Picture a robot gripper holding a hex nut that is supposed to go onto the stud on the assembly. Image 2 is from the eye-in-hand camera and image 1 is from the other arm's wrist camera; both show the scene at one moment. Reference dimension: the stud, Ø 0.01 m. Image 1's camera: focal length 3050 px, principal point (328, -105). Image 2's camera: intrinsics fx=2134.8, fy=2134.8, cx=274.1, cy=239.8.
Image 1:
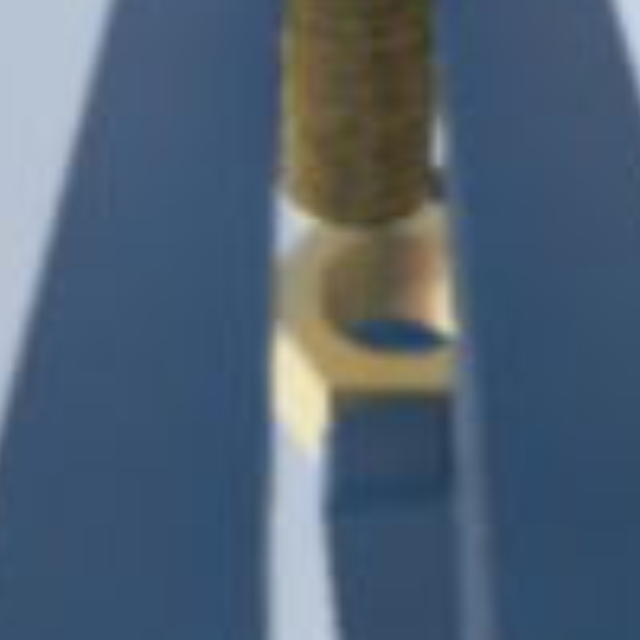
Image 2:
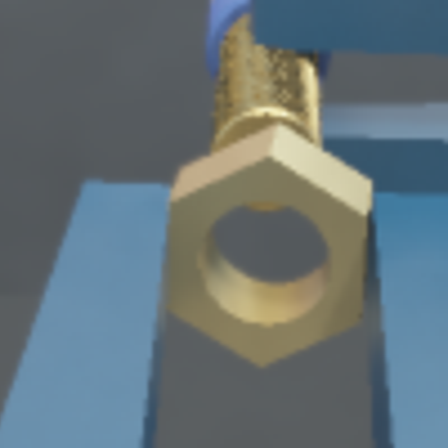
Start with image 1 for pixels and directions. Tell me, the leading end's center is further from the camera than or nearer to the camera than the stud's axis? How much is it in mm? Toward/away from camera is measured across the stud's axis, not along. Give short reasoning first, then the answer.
Image 1: leading end at (398, 292), stud at (357, 185)
Image 2: leading end at (274, 225), stud at (266, 161)
Let g be the gap along the axis, d the offset away from image 1's camera, and s the offset to the right in image 1
s ≈ 2.7 mm
In image 1 it looks 6.8 mm out along the axis: 0.75 g - 0.66 d + 0.01 s = 6.8
In image 2 it looks 0.8 mm across the axis (right is positive): -1.0 d = 0.8
Solving: g = 8.3 mm, d = -0.8 mm
=> Nearer, 0.8 mm
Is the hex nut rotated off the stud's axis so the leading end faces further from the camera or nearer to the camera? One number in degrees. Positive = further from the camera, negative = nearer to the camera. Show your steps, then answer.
Leading end at (398, 292)
10 mm back along its center line: (394, 393)
If it were straight, that would be at (396, 403)
The difference has a component of 9.3 px further from the camera
At about 11.0 px/mm, that's 9.3 / 11.0 = 0.8 mm
Its back end leans asin(0.8 / 10) = 5° that way, so its leading end points nearer to the camera
=> -5
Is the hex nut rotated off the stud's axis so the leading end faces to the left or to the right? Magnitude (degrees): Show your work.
Leading end at (398, 292)
10 mm back along its center line: (394, 393)
If it were straight, that would be at (396, 403)
The difference has a component of 1.8 px to the left
At about 15.2 px/mm, that's 1.8 / 15.2 = 0.1 mm
Its back end leans asin(0.1 / 10) = 1° that way, so its leading end points to the right
=> Right, 1 deg
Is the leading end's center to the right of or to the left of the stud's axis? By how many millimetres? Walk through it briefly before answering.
Leading end at (398, 292), stud at (357, 185)
Gap along the axis ≈ 8.3 mm
Pushed straight on, it lands at (400, 194)
Its miss has a component of 43.3 px to the right
Scale that way ≈ 16.06 px/mm
Offset = 43.3 / 16.06 = 2.7 mm
=> Right, 2.7 mm
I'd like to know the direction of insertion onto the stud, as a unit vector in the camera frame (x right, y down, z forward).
[0.00, -0.81, -0.59]
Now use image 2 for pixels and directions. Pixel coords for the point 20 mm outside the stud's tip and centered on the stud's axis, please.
(264, 248)
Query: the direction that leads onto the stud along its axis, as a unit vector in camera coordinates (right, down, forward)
[0.00, -0.38, 0.93]
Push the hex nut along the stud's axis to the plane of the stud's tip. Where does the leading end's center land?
(274, 190)
